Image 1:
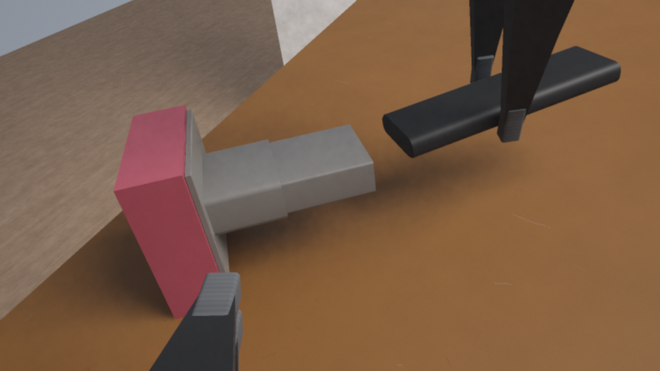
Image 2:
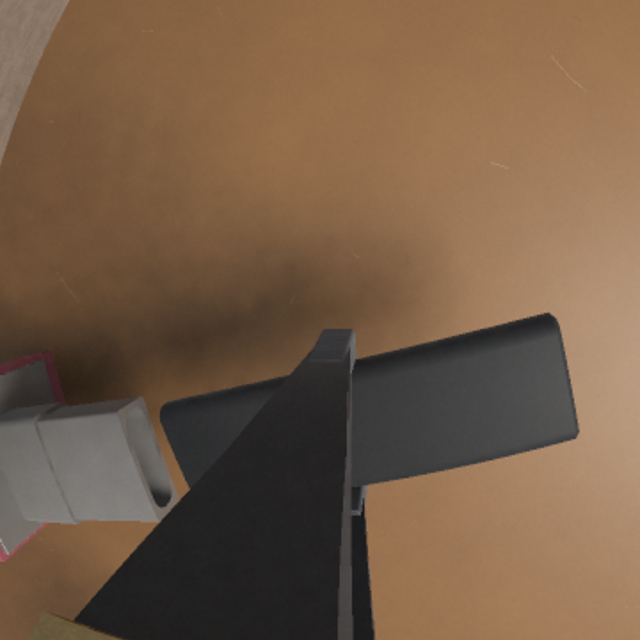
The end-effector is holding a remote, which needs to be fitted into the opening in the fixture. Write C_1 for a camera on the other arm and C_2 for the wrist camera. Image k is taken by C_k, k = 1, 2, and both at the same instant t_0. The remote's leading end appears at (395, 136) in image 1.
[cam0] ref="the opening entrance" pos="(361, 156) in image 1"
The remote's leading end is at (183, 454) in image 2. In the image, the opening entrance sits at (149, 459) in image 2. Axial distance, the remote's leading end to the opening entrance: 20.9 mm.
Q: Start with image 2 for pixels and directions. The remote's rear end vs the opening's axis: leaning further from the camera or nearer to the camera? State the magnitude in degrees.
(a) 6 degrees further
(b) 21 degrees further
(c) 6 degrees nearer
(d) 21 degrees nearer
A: c

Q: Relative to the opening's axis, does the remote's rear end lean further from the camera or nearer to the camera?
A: nearer

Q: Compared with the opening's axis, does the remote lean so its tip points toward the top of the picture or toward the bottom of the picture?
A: down

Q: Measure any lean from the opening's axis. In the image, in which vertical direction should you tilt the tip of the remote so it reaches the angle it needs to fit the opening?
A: Up

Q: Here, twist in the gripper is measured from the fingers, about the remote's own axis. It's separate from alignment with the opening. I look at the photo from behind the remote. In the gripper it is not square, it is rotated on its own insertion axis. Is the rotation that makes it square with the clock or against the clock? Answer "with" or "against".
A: against

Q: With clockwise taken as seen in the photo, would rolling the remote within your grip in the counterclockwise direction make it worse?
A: No

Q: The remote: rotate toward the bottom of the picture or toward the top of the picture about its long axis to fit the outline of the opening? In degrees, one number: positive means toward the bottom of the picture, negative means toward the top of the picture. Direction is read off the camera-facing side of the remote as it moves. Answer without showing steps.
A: -1

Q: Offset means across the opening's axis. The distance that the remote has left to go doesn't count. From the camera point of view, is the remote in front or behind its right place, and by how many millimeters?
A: In front, 6.4 mm

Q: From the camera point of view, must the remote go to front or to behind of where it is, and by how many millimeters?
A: To behind, 6.4 mm
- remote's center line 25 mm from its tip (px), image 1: (436, 121)
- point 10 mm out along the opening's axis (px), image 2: (169, 457)
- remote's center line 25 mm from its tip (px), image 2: (240, 446)
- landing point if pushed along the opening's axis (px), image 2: (139, 458)
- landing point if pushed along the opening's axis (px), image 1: (359, 144)
